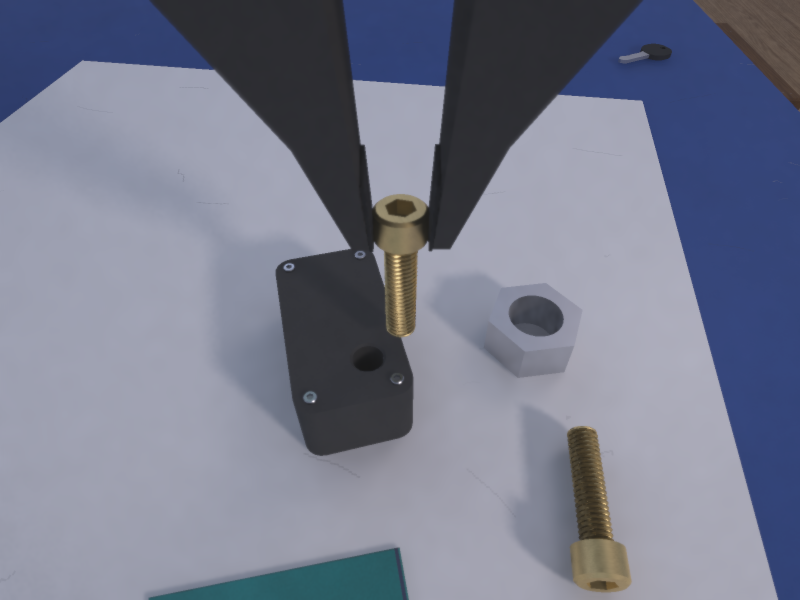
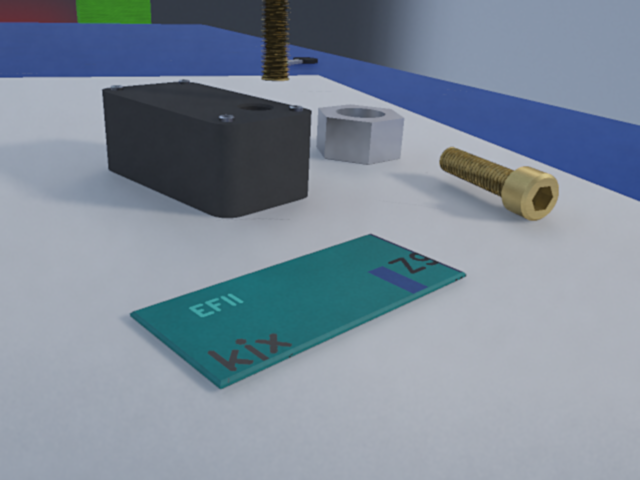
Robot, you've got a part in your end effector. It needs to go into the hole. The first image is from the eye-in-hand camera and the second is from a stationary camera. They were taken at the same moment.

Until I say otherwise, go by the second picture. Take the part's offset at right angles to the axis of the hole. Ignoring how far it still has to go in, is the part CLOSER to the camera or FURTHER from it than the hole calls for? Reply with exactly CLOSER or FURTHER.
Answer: FURTHER
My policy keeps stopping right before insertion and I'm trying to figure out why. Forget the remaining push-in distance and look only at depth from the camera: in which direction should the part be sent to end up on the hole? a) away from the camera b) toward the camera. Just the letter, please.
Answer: b
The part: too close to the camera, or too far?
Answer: Too far
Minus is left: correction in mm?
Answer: -6.3 mm
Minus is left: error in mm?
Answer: 6.3 mm
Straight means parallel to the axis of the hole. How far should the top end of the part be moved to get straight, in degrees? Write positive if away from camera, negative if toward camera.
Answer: -3°
